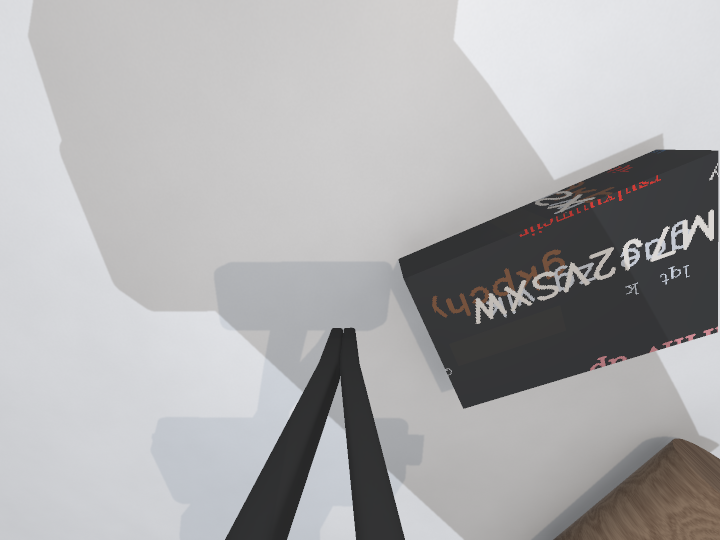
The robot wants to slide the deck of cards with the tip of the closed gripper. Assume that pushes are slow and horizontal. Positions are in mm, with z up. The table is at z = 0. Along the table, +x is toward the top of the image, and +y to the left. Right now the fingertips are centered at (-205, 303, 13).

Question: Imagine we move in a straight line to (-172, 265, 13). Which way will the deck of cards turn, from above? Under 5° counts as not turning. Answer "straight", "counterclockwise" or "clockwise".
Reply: clockwise

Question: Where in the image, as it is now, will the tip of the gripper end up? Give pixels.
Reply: (459, 255)

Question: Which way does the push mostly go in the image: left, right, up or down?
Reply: right

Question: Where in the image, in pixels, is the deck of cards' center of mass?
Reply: (549, 293)
